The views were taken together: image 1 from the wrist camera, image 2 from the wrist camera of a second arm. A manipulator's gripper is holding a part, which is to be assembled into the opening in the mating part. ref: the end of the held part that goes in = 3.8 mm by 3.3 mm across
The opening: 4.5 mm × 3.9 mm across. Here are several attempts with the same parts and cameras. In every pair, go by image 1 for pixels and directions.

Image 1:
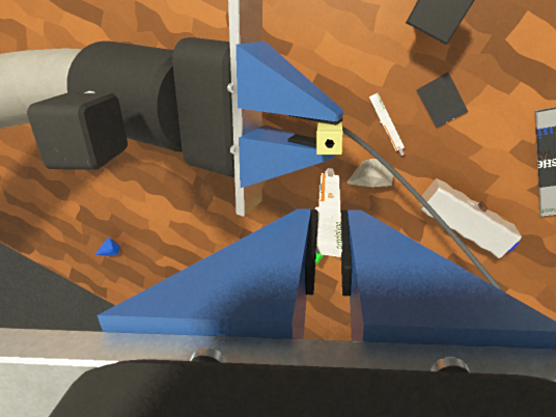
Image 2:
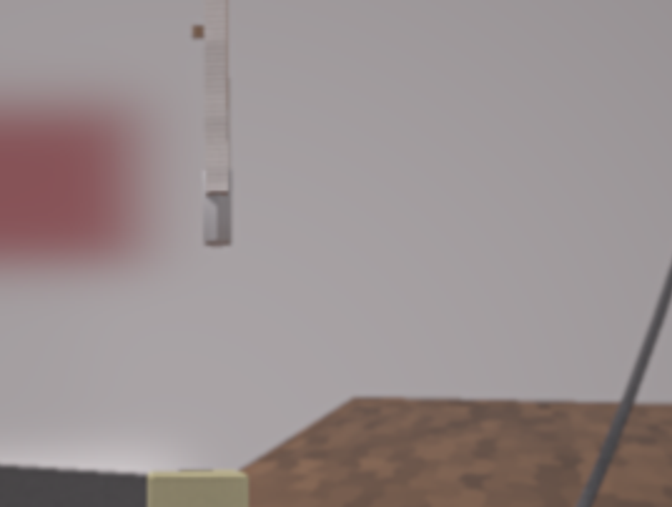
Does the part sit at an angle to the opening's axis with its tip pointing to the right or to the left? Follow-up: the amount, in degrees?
0 deg
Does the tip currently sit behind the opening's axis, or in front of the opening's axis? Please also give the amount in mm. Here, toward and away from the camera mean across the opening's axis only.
2.8 mm behind
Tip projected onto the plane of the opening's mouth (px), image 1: [330, 149]

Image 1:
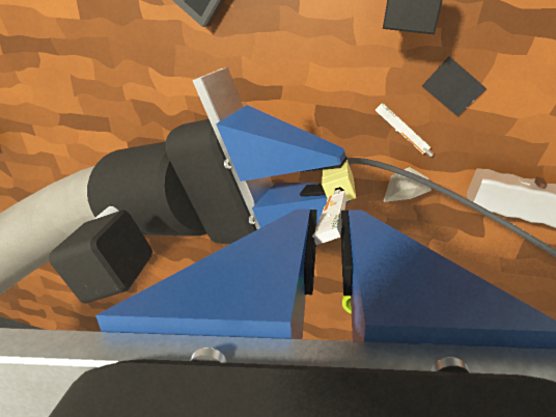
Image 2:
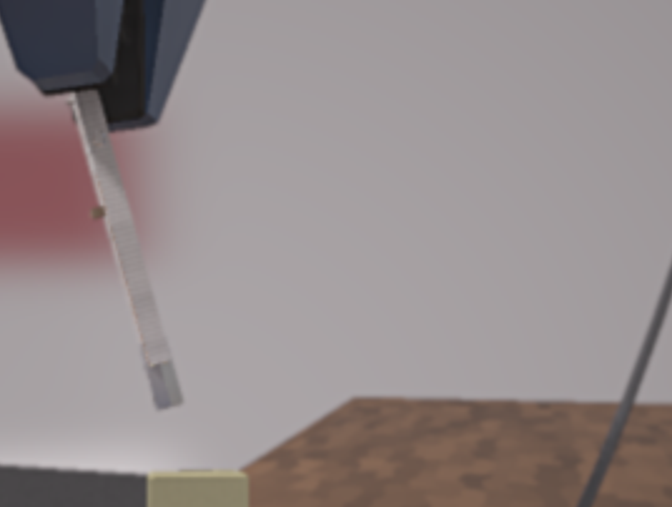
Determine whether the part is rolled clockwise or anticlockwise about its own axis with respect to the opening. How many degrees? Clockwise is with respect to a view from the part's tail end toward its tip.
3 deg anticlockwise
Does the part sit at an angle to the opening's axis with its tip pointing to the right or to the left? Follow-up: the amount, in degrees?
4 deg right
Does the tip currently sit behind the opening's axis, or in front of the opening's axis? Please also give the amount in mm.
2.9 mm in front
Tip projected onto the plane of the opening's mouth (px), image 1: [338, 185]
